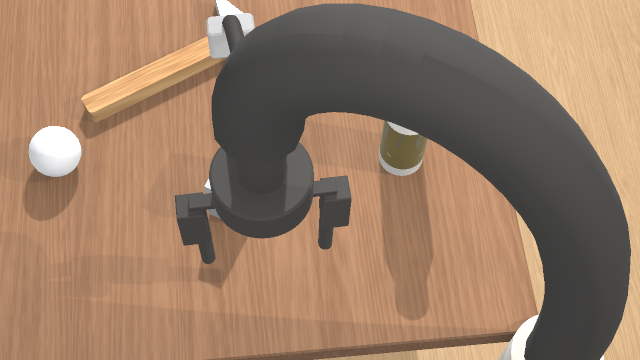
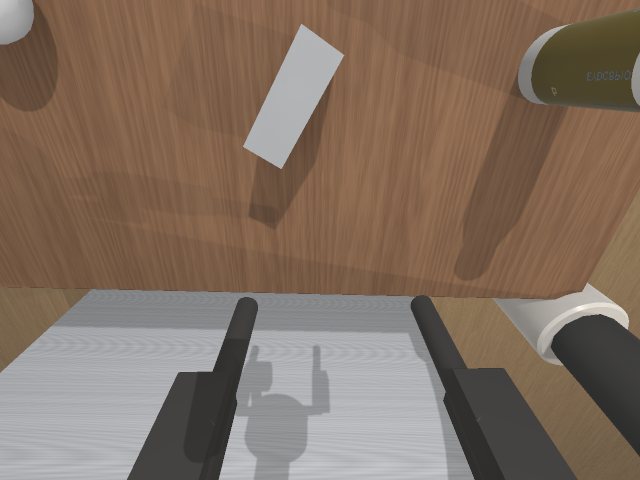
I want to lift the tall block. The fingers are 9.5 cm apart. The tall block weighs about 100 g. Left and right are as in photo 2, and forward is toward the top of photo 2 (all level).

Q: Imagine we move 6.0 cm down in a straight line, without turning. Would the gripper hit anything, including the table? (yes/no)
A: no
